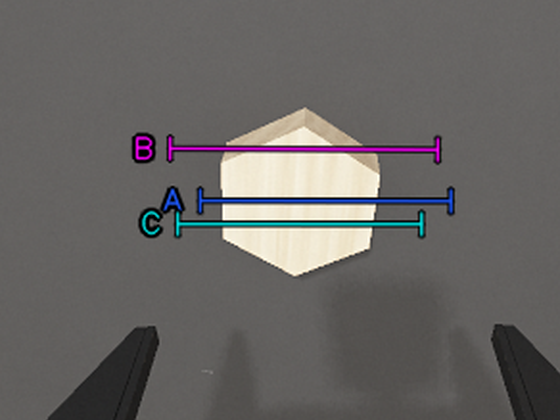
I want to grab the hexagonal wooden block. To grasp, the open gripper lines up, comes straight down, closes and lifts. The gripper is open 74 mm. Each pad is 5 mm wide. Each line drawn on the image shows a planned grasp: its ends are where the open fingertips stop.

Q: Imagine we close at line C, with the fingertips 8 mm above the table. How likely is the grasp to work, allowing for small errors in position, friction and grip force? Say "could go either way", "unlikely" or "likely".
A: likely
